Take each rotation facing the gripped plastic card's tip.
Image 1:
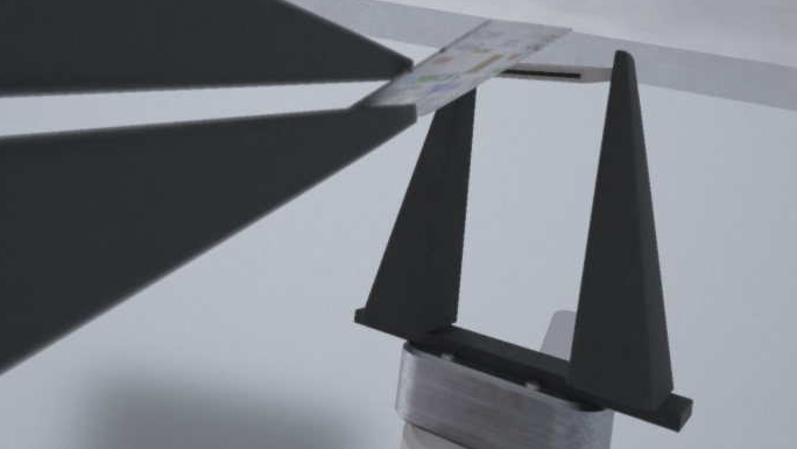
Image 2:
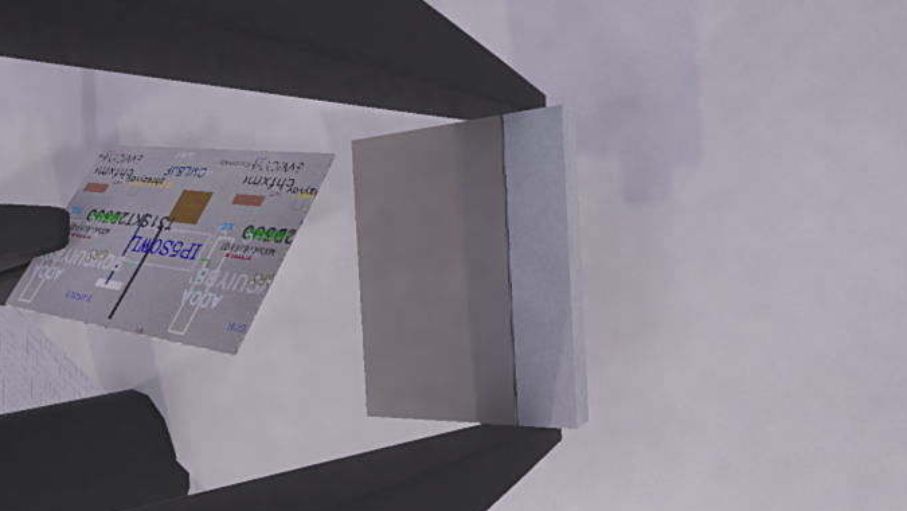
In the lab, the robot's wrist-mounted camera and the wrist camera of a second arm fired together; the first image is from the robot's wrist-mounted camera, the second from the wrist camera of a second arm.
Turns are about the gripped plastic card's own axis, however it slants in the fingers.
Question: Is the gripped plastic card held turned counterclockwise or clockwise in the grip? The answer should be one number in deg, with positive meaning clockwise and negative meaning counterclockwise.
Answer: 26
